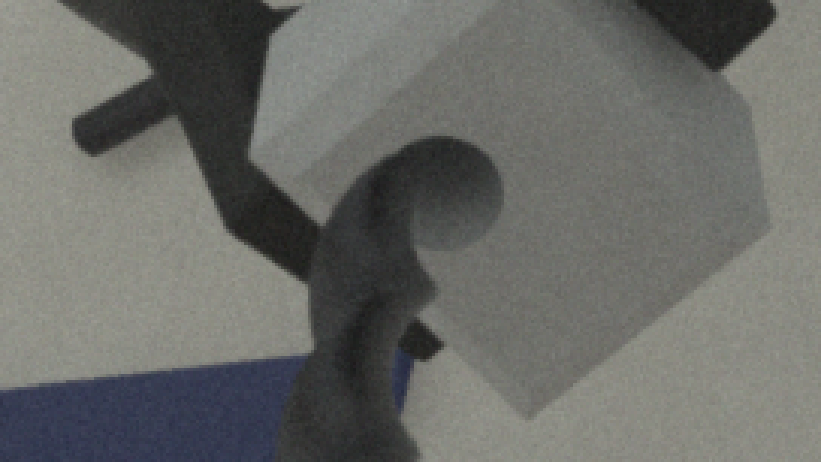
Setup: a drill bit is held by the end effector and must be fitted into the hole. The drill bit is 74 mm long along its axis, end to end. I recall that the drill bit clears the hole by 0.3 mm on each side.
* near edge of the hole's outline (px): [445, 136]
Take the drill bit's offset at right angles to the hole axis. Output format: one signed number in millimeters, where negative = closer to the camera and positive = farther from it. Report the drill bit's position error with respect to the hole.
-2.5
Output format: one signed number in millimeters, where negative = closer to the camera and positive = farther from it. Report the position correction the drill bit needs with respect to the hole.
2.5
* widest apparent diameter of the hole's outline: 126 px
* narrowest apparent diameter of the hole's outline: 115 px
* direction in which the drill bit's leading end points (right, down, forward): [0.01, -0.60, 0.80]
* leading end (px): [385, 208]
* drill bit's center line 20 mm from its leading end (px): [362, 360]
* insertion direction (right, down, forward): [-0.02, -0.62, 0.78]
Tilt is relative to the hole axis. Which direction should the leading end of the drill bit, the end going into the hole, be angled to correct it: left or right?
left
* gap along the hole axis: 7.6 mm
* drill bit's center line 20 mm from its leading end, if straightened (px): [371, 370]
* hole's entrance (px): [441, 194]
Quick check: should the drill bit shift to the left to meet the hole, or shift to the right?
It should shift to the right.
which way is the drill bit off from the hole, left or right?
left
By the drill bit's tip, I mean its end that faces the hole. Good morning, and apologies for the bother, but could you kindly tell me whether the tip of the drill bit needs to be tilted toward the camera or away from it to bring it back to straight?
Toward
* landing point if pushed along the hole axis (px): [390, 154]
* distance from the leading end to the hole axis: 4.3 mm
